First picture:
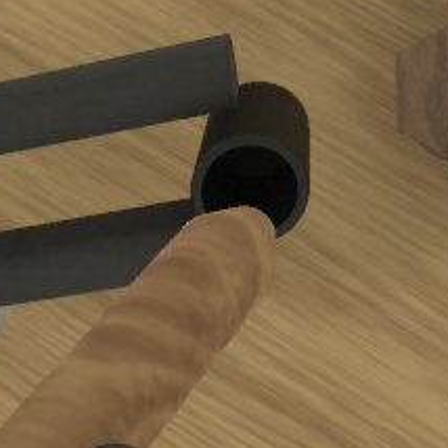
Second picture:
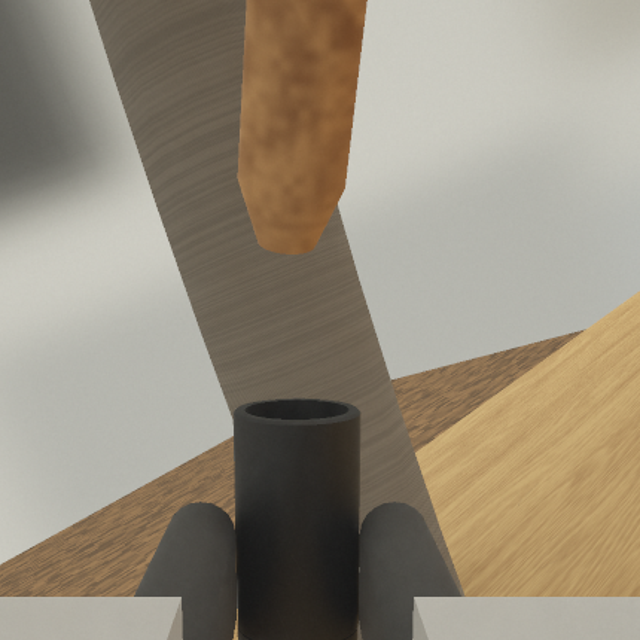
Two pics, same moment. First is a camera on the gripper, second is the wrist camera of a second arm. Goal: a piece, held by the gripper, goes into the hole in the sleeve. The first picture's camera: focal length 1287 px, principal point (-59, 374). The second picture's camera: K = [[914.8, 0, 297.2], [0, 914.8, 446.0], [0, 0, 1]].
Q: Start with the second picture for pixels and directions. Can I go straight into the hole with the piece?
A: No. Swing the piece's tail end 5° left and 21° to the far side, pivoting on its tip. Move the piece 1.3 mm right and 1.0 mm to the near side. Then push it straight in.
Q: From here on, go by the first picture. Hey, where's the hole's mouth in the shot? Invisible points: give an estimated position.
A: (249, 191)
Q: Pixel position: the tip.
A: (248, 231)
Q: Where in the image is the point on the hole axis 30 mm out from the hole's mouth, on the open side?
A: (240, 260)
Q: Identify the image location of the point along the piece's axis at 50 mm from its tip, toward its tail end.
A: (80, 432)
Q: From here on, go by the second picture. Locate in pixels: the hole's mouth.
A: (297, 409)
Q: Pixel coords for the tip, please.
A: (286, 243)
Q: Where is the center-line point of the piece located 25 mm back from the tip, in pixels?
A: (303, 47)
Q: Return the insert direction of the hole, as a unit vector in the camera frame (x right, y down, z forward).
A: [0.00, 0.97, 0.23]
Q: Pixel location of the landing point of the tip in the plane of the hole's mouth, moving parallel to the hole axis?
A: (287, 408)
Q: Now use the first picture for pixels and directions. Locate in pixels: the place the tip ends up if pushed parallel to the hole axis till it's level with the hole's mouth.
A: (254, 182)
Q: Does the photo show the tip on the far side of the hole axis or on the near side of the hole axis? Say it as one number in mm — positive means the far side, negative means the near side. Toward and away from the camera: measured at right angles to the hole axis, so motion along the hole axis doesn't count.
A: -1.6
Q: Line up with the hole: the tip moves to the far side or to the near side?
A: Far side
